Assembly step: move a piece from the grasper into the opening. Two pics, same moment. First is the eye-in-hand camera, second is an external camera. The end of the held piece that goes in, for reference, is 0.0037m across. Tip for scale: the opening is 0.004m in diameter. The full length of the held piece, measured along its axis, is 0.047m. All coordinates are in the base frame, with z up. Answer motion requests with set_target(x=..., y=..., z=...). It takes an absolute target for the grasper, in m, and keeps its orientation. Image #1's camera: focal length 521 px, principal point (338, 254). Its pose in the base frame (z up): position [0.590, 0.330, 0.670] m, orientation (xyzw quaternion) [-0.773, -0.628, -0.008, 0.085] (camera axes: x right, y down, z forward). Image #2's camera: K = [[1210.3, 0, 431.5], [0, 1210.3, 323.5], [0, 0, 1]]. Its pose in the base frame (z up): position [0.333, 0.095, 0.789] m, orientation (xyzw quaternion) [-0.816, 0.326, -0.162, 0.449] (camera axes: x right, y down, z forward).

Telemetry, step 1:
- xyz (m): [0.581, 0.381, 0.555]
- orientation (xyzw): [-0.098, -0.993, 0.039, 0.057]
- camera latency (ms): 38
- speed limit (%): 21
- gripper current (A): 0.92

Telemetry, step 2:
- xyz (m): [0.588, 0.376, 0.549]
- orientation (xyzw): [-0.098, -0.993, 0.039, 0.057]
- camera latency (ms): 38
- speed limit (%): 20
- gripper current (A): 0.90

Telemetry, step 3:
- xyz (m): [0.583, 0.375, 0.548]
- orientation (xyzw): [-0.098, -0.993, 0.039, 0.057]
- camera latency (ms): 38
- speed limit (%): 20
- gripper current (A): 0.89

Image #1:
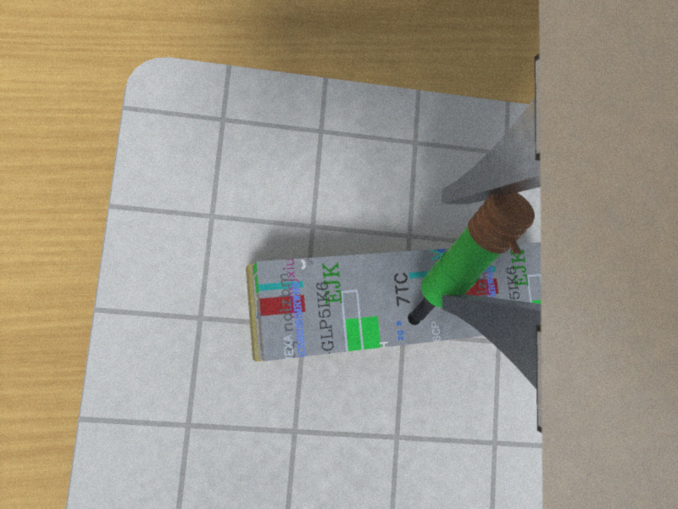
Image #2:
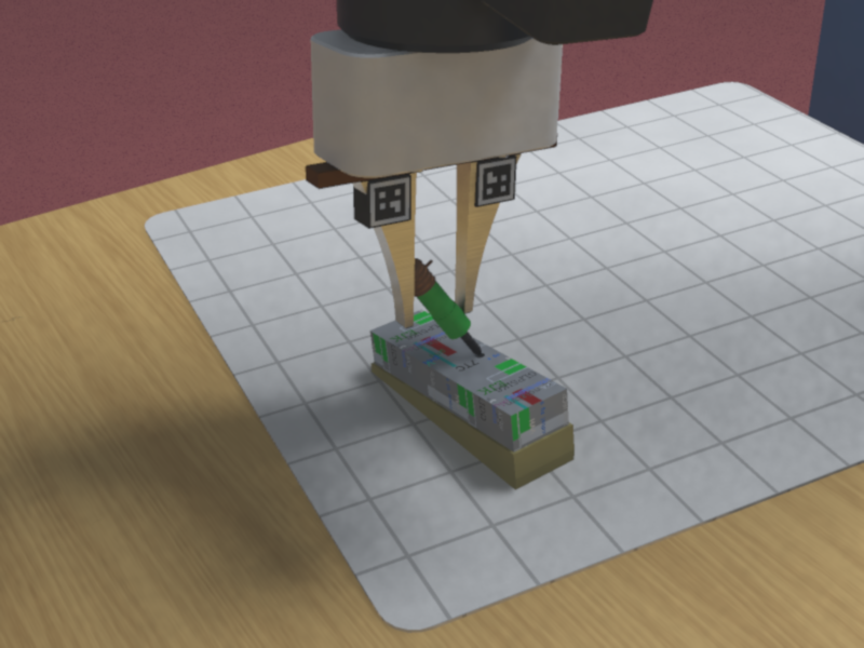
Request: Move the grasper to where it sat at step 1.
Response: set_target(x=0.581, y=0.381, z=0.555)

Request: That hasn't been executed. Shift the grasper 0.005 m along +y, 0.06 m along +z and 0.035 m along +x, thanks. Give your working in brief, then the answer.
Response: Now at [0.583, 0.375, 0.548]
Move by [0.035, 0.005, 0.060]
x: 0.583 + 0.035 = 0.618
y: 0.375 + 0.005 = 0.380
z: 0.548 + 0.060 = 0.608
So: set_target(x=0.618, y=0.380, z=0.608)

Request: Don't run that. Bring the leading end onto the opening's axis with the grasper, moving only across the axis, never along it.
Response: set_target(x=0.583, y=0.375, z=0.548)
